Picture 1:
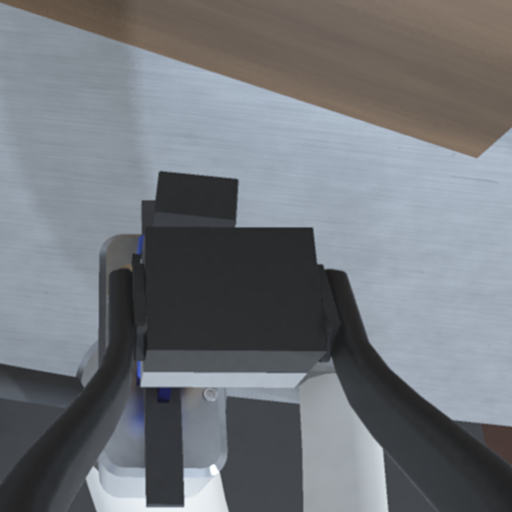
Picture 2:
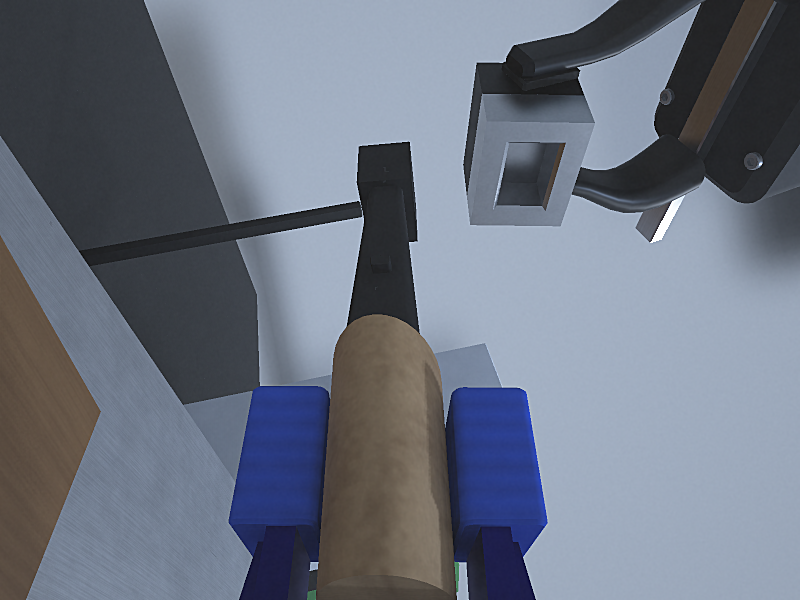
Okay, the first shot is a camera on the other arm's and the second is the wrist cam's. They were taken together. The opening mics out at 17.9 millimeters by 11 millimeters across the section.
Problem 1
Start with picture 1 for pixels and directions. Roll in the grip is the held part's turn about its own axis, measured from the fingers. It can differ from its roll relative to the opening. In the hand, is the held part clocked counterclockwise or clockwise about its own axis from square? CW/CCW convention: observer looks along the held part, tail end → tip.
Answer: Counterclockwise
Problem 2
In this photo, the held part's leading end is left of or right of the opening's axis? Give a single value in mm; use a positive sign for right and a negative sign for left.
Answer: -11.4
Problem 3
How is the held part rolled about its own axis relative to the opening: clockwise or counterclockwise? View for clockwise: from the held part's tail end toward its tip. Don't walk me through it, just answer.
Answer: Counterclockwise
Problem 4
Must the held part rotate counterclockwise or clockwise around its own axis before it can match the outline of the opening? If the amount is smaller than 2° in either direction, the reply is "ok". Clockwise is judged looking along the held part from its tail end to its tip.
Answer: Clockwise
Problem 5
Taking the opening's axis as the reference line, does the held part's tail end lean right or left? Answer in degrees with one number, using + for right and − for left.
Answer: 0
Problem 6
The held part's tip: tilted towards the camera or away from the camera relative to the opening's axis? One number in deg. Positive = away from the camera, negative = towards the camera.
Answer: +1
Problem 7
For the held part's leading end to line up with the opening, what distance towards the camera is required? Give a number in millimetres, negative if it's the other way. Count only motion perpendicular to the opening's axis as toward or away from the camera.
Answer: +29.4
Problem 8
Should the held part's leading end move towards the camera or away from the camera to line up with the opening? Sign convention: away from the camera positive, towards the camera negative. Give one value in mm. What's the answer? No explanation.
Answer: -29.4
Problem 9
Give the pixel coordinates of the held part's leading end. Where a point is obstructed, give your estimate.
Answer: (197, 195)
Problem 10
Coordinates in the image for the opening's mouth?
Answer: (214, 331)
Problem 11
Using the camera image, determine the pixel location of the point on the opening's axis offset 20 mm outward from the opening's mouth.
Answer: (202, 359)
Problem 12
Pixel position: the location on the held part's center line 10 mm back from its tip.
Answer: (192, 216)
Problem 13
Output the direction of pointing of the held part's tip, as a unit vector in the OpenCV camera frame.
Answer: [-0.01, -0.40, -0.92]
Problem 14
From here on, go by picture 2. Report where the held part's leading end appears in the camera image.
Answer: (388, 175)
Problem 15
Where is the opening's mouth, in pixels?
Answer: (527, 178)
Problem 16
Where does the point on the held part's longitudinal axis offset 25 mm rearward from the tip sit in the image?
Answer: (389, 257)
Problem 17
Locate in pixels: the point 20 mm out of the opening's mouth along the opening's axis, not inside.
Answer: (541, 241)
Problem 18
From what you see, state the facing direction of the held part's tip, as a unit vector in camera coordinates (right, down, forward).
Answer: [-0.02, -0.78, 0.63]
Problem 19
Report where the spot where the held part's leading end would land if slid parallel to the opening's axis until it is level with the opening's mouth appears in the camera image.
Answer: (388, 170)
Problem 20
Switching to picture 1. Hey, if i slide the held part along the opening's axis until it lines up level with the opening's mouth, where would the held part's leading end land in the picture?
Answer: (198, 190)
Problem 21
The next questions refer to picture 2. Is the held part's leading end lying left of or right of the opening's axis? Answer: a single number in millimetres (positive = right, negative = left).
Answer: -30.6
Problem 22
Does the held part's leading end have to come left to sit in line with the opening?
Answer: No
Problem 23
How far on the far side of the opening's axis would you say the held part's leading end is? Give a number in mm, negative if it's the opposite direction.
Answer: -7.6
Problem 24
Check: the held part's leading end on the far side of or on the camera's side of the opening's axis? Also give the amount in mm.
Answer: 7.6 mm to the camera's side
